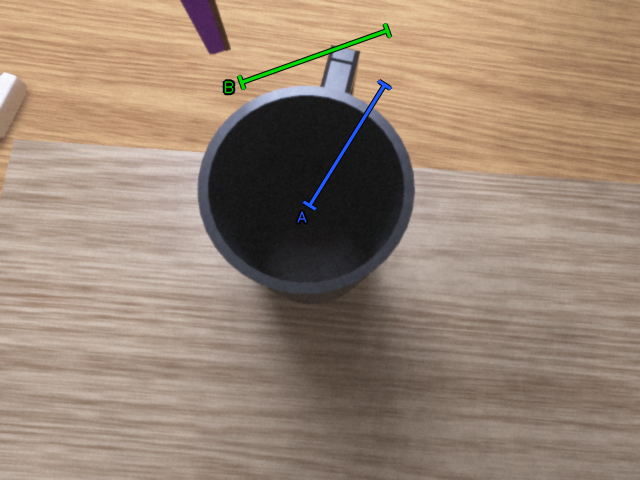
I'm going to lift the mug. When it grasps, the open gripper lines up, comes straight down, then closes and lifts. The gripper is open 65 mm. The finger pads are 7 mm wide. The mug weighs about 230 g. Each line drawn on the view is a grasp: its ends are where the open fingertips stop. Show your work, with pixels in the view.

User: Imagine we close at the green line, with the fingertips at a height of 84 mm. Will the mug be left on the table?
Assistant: Open fingertips: (241, 82) and (387, 30)
Way in: clear.
The fingers overlap it by 5 mm from their tips.
They only catch its edge, so the first finger pushes it aside.
Answer: Yes.
